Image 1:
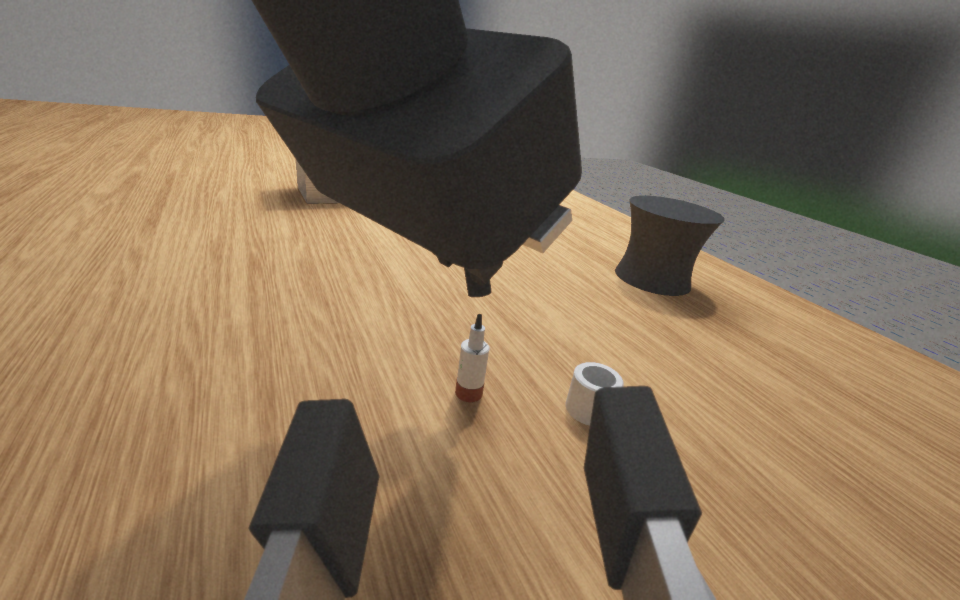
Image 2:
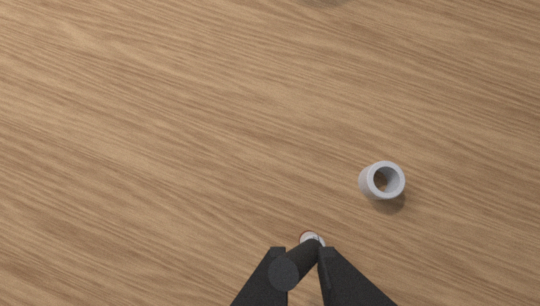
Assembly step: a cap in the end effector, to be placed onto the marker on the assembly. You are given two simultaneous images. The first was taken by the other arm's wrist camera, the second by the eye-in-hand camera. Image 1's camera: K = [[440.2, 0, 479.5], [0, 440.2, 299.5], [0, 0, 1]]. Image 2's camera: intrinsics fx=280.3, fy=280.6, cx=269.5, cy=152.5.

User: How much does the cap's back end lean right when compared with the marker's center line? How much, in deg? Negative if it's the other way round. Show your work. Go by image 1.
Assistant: Leading end at [479, 294]
10 mm back along its center line: [476, 273]
If it were straight, that would be at [482, 274]
The difference has a component of 5.8 px left
At about 2.19 px/mm, that's 5.8 / 2.19 = 2.6 mm
Its back end leans asin(2.6 / 10) = 15° that way, so its leading end points right
=> -15
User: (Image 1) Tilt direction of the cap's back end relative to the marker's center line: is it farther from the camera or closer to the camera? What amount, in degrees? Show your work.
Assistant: If it were straight, the cap would be seen about 63° from end-on
It's seen about 75° from end-on
Its back end leans 75 - 63 = 12° farther from the camera, so its leading end points closer to the camera
=> Farther, 12°
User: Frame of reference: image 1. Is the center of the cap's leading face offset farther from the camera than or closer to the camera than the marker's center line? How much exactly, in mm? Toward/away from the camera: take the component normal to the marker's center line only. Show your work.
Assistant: Leading end at [479, 294], marker at [479, 314]
Gap along the axis ≈ 8.6 mm
Pushed straight on, it lands at [477, 310]
Its miss has a component of 4.5 px farther from the camera
Scale that way ≈ 1.05 px/mm
Offset = 4.5 / 1.05 = 4.3 mm
=> Farther, 4.3 mm
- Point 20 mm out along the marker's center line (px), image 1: [485, 276]
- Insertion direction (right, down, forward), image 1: [-0.12, 0.88, 0.47]
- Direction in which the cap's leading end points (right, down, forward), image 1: [0.14, 0.95, 0.28]
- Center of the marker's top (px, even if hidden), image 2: [318, 252]
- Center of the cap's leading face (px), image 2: [312, 249]
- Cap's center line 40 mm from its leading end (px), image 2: [289, 269]
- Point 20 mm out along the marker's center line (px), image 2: [323, 259]
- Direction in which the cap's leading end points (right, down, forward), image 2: [0.36, 0.14, 0.92]
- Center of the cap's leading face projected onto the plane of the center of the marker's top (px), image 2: [310, 247]
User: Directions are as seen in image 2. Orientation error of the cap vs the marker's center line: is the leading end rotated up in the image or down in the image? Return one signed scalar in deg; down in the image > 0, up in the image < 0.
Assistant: -1
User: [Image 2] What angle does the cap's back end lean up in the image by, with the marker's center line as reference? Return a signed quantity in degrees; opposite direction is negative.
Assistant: -1
